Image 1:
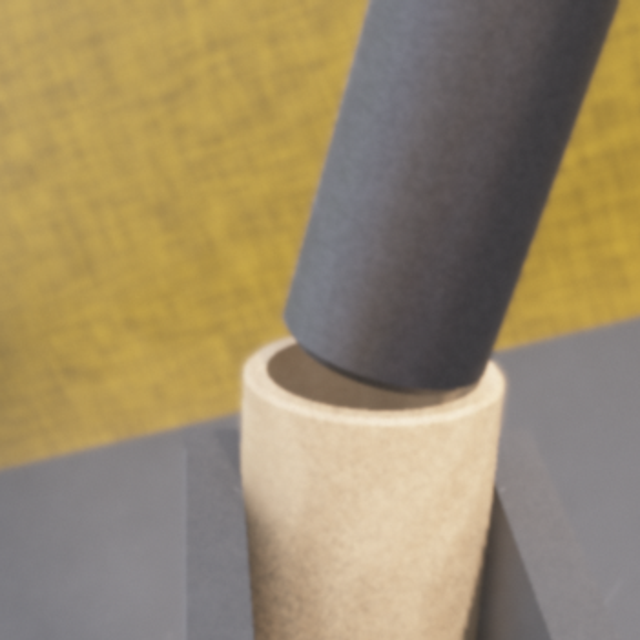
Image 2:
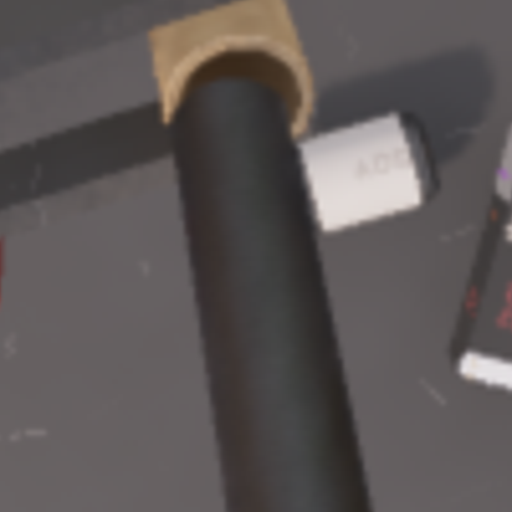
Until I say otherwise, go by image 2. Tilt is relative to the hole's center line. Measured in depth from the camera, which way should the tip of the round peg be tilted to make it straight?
Away from the camera
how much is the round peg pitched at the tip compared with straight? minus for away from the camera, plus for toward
+13°
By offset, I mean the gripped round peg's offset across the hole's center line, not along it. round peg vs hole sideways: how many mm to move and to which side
2.0 mm, right
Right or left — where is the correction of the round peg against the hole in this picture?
Right
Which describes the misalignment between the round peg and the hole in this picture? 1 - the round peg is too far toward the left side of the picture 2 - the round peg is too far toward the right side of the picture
1
